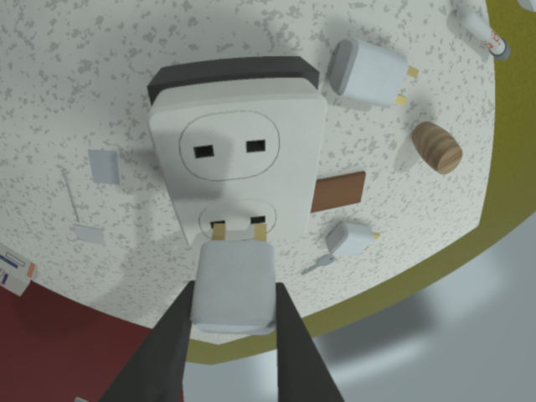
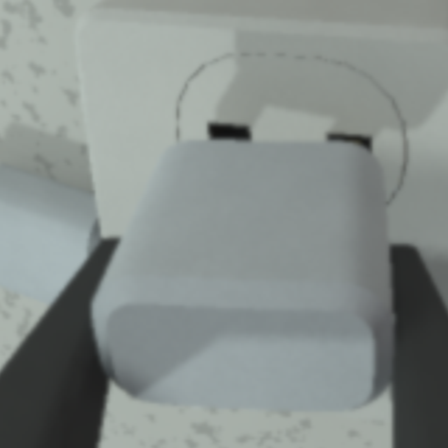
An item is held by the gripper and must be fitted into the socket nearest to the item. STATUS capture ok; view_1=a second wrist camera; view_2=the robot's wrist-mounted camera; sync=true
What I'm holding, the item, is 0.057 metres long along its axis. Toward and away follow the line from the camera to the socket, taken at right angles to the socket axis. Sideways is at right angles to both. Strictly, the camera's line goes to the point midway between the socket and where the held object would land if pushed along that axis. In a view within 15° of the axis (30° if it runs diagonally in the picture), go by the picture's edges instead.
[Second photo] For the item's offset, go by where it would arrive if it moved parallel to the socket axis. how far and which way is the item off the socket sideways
1 mm left
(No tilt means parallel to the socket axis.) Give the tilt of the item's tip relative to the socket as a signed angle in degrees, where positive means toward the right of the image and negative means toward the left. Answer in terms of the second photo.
-7°
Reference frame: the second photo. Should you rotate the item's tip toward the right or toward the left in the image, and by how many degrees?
Toward the right, 7°
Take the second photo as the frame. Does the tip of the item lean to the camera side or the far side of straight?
It leans to the far side, by 6°.
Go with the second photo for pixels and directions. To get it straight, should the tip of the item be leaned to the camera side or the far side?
Lean it 6° to the camera side.
